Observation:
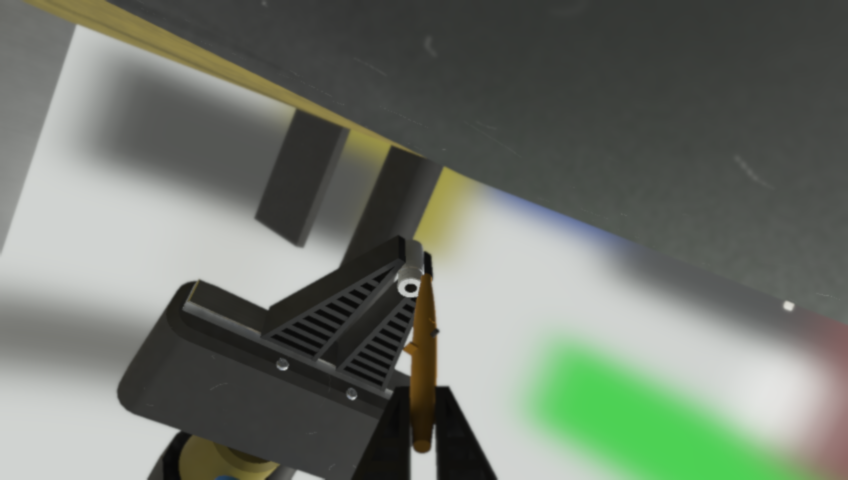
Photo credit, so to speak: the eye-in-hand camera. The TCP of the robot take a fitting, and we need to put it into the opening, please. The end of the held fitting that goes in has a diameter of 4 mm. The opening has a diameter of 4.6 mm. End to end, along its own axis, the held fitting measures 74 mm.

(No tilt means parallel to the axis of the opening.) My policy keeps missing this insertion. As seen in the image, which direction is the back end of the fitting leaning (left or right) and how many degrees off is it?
Left, 2 degrees
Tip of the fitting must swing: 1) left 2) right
1
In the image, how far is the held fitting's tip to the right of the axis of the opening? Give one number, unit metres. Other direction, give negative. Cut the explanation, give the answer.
0.0056
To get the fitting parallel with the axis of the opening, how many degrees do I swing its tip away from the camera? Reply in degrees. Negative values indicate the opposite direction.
-11
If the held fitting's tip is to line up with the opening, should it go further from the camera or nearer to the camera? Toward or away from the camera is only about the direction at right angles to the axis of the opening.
further
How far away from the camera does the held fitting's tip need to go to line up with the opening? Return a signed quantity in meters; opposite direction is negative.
0.0063
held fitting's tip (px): x=426, y=278
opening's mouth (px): x=410, y=288
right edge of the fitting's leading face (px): x=431, y=278
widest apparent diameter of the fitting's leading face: 11 px
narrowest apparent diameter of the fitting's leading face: 10 px
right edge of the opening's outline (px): x=417, y=288
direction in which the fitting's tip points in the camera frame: [0.02, -0.44, 0.90]
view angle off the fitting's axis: 31°
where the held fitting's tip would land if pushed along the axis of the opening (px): x=426, y=275
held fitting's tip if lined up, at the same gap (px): x=410, y=291
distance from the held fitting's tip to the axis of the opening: 0.0084 m
